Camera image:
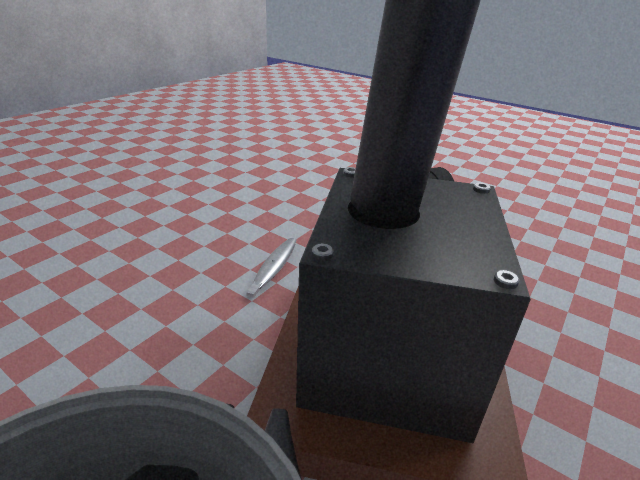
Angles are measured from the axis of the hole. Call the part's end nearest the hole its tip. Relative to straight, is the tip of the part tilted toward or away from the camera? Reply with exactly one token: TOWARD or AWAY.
AWAY
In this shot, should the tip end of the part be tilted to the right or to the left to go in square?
It should be tilted to the right.
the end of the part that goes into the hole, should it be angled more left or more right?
right
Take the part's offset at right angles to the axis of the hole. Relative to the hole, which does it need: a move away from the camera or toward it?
toward
